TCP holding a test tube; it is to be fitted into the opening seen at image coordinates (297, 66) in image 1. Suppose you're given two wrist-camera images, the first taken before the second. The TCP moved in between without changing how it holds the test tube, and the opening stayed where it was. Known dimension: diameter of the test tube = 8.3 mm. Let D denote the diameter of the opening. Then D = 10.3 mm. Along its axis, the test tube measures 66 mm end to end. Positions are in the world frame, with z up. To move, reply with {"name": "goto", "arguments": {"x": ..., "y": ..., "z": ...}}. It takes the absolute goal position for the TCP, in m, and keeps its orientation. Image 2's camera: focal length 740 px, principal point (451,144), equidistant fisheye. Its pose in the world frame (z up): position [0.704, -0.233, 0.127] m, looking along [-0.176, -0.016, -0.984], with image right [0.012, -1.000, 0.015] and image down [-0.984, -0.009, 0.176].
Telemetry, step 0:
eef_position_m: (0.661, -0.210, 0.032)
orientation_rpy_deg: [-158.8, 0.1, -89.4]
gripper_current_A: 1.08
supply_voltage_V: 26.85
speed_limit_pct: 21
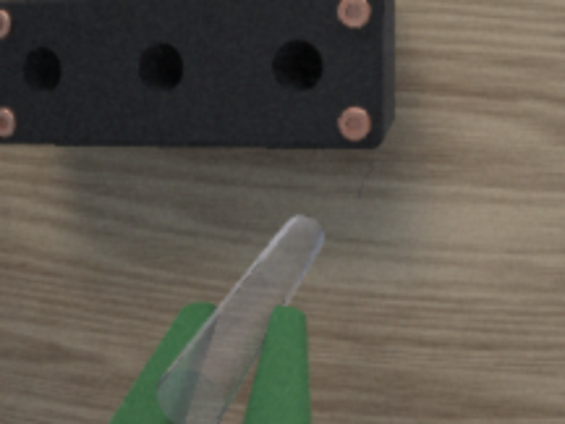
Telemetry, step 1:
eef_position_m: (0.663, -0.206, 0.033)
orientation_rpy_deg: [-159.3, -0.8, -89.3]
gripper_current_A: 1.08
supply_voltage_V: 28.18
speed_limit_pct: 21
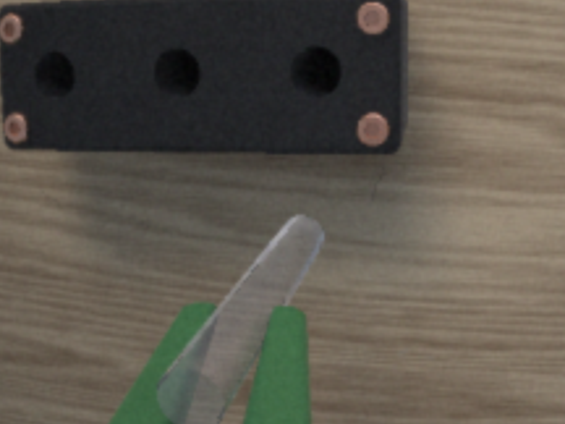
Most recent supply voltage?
28.18 V
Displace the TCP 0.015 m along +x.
{"name": "goto", "arguments": {"x": 0.678, "y": -0.206, "z": 0.033}}
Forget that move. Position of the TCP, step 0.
(0.661, -0.210, 0.032)
